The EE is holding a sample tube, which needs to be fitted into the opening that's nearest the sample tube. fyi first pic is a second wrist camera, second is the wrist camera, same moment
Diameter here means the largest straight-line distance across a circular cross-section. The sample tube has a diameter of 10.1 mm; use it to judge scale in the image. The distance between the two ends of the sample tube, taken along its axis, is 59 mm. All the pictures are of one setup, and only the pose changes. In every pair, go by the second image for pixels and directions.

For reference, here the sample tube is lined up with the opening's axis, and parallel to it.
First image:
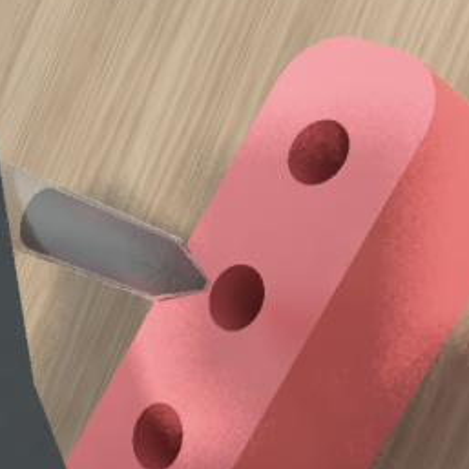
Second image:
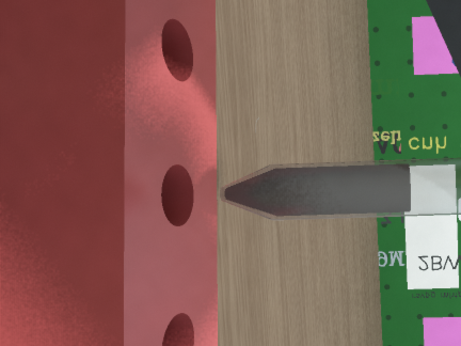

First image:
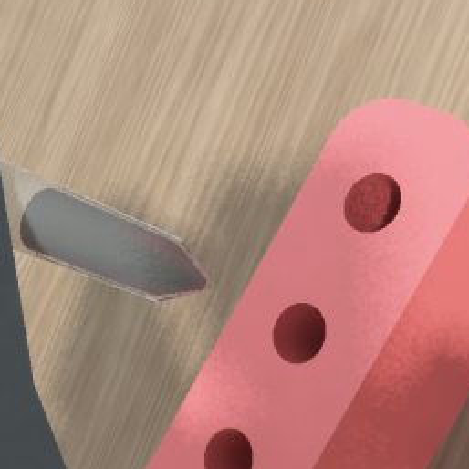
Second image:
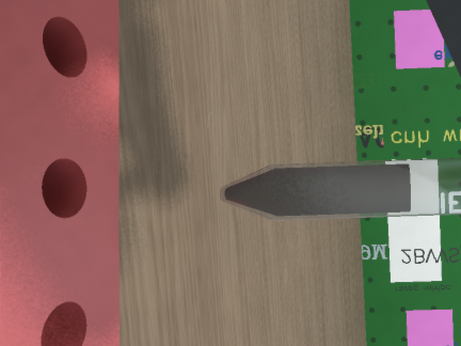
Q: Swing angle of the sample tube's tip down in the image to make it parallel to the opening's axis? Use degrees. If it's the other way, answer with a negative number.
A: 0
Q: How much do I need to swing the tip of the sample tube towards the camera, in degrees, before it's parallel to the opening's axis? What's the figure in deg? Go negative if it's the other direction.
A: 0
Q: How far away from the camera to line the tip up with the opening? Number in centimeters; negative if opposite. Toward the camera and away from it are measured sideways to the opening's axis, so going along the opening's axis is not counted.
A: +0.25
